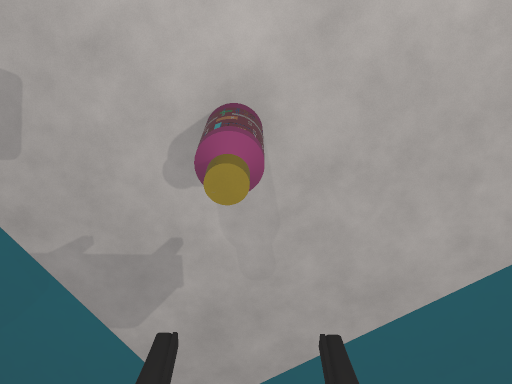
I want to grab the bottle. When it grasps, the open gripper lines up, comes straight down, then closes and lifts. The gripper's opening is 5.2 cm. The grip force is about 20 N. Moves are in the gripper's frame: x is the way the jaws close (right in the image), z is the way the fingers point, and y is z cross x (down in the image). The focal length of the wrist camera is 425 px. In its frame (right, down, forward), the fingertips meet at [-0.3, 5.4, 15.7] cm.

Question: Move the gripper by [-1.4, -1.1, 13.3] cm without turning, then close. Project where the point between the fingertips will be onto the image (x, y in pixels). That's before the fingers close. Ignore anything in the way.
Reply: [229, 171]

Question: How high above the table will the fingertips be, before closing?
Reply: 9.1 cm

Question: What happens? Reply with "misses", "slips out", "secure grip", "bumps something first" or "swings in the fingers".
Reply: secure grip

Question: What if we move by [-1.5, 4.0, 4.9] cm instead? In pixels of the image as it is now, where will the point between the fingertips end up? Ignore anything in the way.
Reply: [220, 327]
